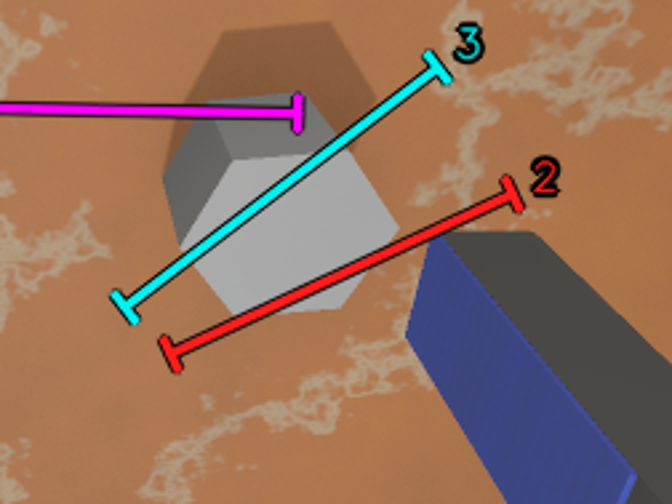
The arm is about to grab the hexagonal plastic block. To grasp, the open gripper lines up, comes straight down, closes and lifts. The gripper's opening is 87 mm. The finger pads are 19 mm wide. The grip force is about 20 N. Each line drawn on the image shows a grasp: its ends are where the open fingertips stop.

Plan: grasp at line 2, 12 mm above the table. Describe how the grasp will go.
A finger catches its edge, and pushes it aside.
